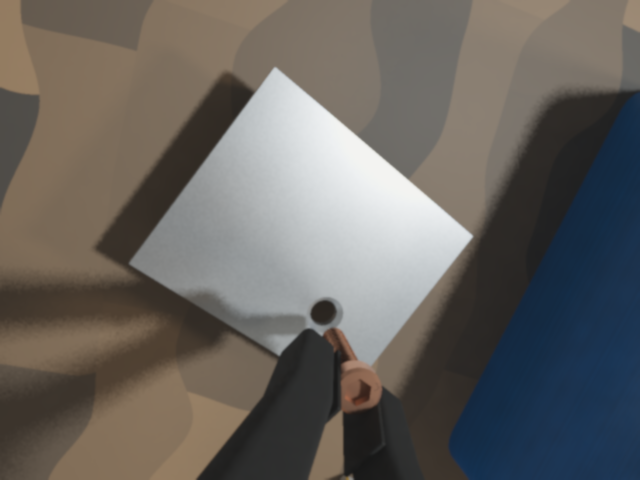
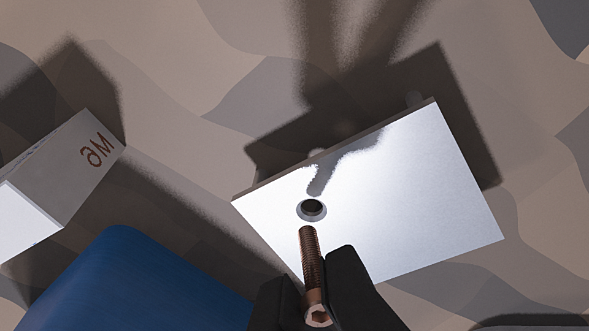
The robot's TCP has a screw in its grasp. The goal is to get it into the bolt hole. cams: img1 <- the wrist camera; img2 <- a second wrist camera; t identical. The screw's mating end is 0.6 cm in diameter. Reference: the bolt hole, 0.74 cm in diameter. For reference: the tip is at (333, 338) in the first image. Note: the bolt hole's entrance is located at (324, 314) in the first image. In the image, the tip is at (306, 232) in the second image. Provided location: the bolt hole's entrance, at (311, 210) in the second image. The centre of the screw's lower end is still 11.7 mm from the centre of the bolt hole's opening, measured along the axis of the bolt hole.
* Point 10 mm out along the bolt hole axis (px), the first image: (335, 330)
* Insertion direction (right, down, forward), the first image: [-0.25, -0.25, 0.94]
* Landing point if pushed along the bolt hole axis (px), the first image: (321, 320)

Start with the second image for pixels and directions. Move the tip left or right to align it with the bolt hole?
Right

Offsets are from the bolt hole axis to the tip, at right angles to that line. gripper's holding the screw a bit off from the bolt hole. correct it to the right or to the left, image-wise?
to the right

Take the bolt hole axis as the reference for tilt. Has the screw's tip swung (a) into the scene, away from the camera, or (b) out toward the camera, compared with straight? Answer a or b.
a

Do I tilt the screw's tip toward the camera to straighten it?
Yes.

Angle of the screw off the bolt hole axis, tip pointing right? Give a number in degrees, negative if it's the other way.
-8.8

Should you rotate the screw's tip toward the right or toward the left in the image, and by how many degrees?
Toward the right, 8.8°
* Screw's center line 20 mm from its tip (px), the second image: (315, 281)
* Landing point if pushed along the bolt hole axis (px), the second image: (308, 207)

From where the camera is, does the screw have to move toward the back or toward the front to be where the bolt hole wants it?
back
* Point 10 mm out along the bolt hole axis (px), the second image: (310, 231)
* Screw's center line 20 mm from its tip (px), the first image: (347, 369)
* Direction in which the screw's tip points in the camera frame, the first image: [-0.13, -0.13, 0.98]

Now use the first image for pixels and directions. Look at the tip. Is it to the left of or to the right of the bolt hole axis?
Left
